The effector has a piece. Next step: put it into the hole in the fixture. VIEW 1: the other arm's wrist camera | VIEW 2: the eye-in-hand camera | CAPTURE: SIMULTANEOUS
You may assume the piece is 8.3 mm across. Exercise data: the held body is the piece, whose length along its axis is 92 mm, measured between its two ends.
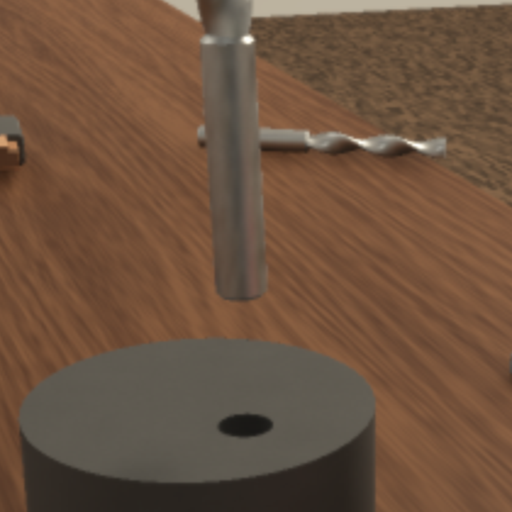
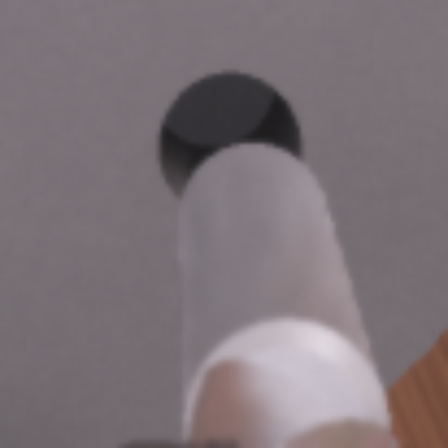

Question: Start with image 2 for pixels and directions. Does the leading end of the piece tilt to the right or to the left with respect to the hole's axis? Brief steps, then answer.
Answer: Leading end at [252, 219]
30 mm back along its center line: [276, 360]
If it were straight, that would be at [298, 380]
The difference has a component of 21.9 px to the left
At about 22.49 px/mm, that's 21.9 / 22.49 = 1.0 mm
Its tail end leans asin(1.0 / 30) = 2° that way, so its leading end points to the right
Final answer: Right
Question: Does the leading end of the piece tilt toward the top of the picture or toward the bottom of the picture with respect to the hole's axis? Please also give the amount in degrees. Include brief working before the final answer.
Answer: Leading end at [252, 219]
30 mm back along its center line: [276, 360]
If it were straight, that would be at [298, 380]
The difference has a component of 20.1 px toward the top of the picture
At about 23.89 px/mm, that's 20.1 / 23.89 = 0.8 mm
Its tail end leans asin(0.8 / 30) = 2° that way, so its leading end points toward the bottom of the picture
Final answer: Down, 2°
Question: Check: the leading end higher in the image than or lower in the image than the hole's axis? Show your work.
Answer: Leading end at [252, 219], hole at [230, 147]
Gap along the axis ≈ 22.7 mm
Pushed straight in, it lands at [228, 134]
Its miss has a component of 13.0 px toward the top of the picture
Scale that way ≈ 16.36 px/mm
Offset = 13.0 / 16.36 = 0.8 mm
Final answer: Higher
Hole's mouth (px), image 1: [245, 425]
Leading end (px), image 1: [241, 294]
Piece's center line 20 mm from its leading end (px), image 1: [234, 173]
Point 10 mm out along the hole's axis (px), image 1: [243, 369]
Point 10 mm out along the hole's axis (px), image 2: [240, 182]
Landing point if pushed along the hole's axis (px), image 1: [245, 423]
